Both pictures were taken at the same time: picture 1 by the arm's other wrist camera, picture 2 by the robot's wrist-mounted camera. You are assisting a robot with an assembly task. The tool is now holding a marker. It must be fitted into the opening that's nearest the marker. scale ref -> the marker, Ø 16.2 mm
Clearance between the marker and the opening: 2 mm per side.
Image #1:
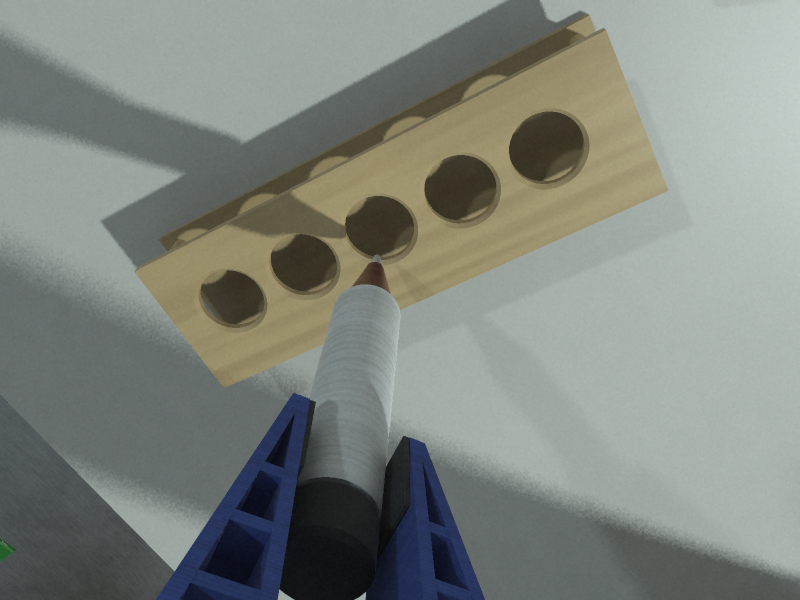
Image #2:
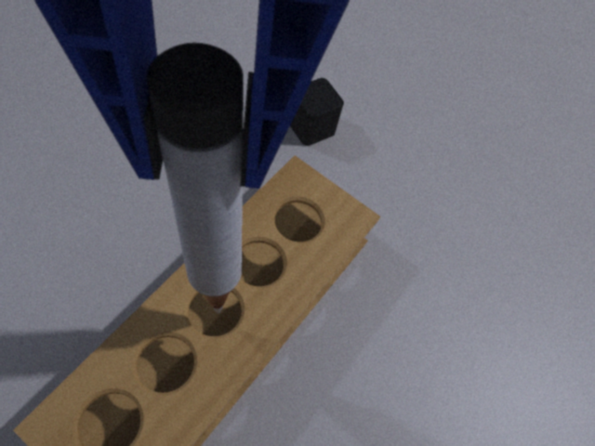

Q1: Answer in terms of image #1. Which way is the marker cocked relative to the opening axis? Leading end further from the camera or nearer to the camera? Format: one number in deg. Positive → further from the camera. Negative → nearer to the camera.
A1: 2
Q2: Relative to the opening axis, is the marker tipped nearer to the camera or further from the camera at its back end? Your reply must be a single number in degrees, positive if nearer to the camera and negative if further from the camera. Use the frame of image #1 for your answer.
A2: 2
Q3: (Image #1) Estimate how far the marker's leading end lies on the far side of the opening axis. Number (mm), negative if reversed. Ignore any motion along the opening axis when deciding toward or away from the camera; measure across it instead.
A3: 4.0
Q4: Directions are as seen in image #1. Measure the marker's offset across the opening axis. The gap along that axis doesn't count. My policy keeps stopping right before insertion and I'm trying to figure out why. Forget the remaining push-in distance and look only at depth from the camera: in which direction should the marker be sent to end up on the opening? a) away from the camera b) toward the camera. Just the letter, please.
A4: b
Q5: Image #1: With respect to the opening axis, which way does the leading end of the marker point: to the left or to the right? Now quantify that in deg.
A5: right, 1°
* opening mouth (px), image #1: (379, 230)
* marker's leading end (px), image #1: (377, 257)
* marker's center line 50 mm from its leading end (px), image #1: (360, 348)
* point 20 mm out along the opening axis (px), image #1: (374, 260)
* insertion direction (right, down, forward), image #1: [0.04, -0.48, 0.87]
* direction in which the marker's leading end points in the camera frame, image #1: [0.05, -0.45, 0.89]
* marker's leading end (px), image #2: (218, 311)
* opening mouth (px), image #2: (214, 309)
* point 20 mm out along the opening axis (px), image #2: (213, 290)
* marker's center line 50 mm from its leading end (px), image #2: (212, 247)
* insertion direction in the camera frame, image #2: [-0.12, 0.47, 0.87]
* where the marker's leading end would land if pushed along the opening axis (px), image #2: (218, 319)
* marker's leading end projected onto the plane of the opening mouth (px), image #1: (379, 243)
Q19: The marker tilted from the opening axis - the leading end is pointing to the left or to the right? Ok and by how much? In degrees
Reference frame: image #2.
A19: right, 1°
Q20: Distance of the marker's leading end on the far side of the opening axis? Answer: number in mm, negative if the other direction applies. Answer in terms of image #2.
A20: -3.9
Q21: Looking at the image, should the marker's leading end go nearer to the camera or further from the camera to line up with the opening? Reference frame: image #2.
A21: further
